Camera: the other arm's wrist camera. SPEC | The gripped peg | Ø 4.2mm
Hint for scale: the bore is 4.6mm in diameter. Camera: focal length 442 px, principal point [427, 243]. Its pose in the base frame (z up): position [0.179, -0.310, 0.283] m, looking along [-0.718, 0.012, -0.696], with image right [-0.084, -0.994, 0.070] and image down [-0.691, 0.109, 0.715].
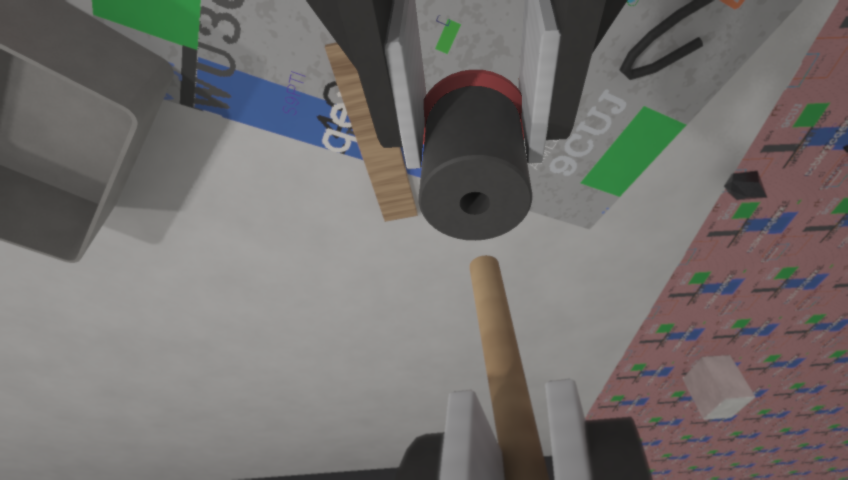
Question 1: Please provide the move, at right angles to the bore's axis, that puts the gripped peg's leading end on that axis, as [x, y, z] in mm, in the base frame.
[3.7, 1.1, -0.1]

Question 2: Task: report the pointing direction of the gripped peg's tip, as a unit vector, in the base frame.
[-0.04, -0.02, -1.00]

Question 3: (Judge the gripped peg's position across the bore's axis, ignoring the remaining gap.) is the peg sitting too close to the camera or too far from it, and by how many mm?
too far from the camera, 4 mm

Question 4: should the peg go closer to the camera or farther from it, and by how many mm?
closer to the camera, 4 mm

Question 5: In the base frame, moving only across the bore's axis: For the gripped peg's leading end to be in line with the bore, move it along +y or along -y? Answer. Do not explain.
+y

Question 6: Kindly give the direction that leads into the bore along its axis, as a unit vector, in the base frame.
[0.01, -0.13, -0.99]

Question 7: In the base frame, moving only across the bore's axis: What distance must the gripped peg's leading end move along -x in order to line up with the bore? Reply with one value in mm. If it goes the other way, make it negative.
-4

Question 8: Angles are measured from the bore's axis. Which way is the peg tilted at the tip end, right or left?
Left

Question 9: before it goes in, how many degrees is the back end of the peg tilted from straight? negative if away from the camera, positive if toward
+3°

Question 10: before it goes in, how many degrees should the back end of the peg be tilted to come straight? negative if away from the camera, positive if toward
-3°

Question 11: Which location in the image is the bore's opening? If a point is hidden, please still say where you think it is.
[474, 203]

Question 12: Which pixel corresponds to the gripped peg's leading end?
[484, 265]

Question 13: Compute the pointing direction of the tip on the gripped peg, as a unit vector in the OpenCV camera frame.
[-0.05, -0.69, 0.73]

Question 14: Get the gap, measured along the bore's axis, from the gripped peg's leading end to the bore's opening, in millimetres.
9 mm

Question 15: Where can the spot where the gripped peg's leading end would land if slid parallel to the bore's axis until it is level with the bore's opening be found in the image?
[482, 221]

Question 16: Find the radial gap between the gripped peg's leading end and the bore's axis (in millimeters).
4 mm
